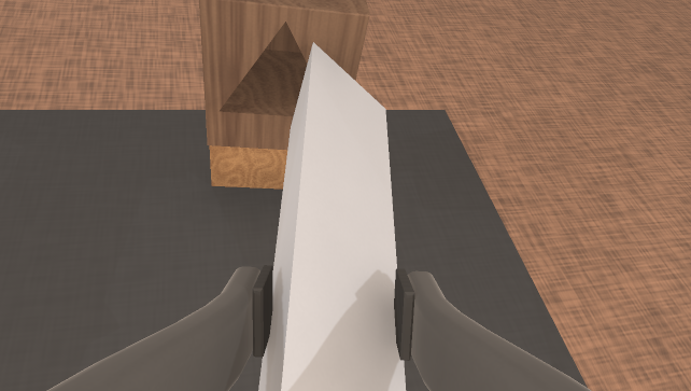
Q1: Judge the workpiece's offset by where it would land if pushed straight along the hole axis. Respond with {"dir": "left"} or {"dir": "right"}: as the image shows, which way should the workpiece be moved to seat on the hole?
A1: {"dir": "left"}
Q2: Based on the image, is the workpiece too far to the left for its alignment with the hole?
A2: No
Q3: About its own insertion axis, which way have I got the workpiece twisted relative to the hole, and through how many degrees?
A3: Counterclockwise, through 23 degrees.
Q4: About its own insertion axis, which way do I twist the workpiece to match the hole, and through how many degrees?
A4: Clockwise, through 23 degrees.
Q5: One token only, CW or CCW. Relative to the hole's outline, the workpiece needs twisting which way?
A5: CW
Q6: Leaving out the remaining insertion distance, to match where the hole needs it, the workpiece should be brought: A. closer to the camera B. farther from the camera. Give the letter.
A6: A
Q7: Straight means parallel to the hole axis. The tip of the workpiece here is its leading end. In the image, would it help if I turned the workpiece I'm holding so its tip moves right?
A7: No
